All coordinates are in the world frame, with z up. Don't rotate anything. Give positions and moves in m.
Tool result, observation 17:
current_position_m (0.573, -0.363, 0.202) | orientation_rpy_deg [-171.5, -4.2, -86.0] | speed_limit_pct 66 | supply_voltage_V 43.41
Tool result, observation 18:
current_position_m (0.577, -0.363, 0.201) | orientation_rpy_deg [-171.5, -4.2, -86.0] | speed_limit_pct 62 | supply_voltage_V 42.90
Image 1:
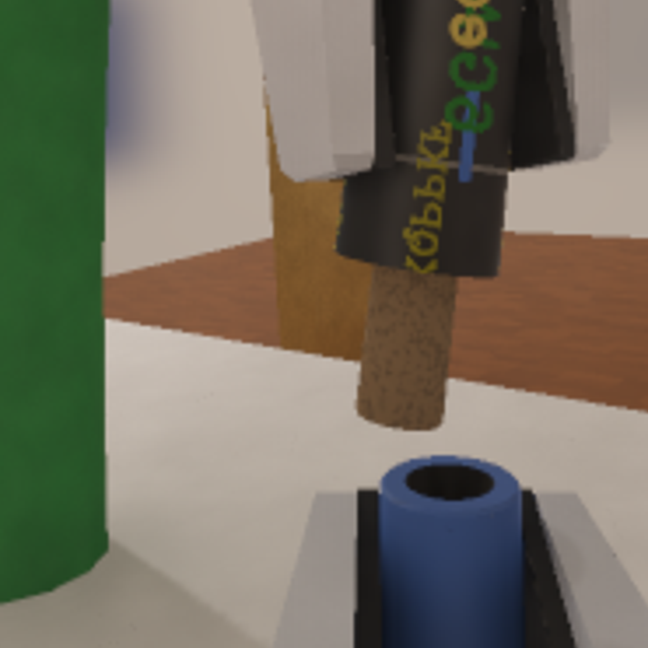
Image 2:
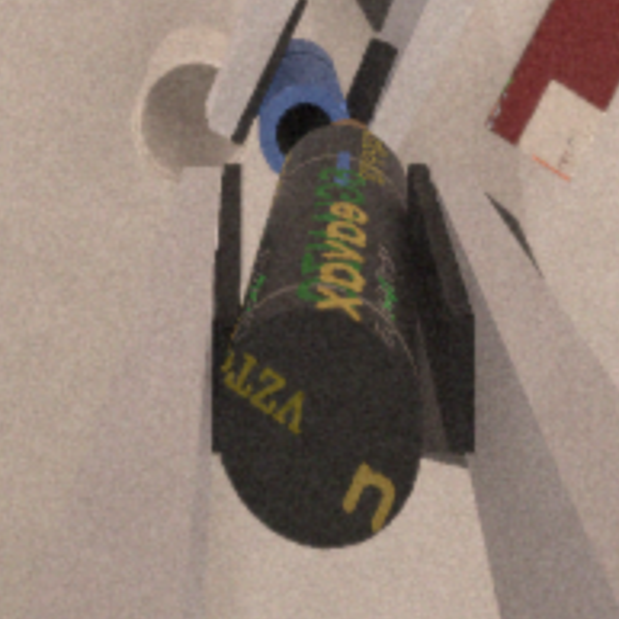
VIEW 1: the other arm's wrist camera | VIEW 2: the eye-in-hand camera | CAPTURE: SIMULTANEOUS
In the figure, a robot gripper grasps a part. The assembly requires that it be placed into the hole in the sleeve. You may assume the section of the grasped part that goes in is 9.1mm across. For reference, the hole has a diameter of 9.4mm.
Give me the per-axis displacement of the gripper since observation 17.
(0.004, 0.000, -0.001)

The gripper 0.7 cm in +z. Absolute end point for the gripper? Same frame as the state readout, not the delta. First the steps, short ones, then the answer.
Now at (0.577, -0.363, 0.201)
Move by (0.000, 0.000, 0.007)
x: 0.577 + 0.000 = 0.577
y: -0.363 + 0.000 = -0.363
z: 0.201 + 0.007 = 0.208
Answer: (0.577, -0.363, 0.208)
